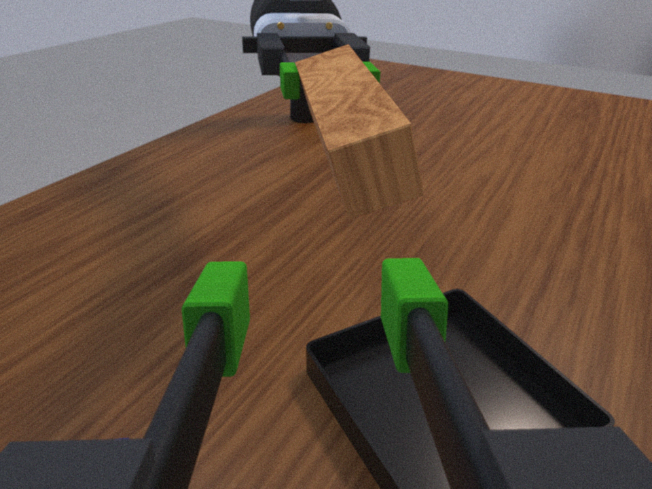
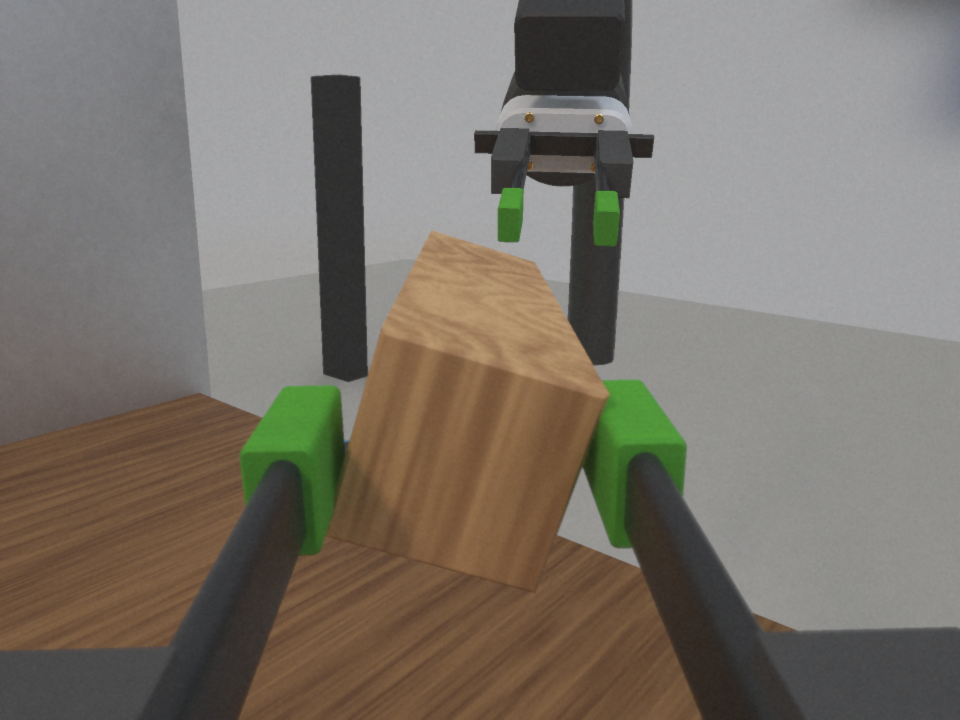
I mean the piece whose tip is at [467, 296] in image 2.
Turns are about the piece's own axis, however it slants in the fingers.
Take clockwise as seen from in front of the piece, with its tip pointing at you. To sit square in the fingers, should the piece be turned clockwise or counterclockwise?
Clockwise

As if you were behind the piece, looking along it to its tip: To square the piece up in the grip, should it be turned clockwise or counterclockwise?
Counterclockwise

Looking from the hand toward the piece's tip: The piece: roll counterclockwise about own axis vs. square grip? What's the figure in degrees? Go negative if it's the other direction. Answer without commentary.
-18
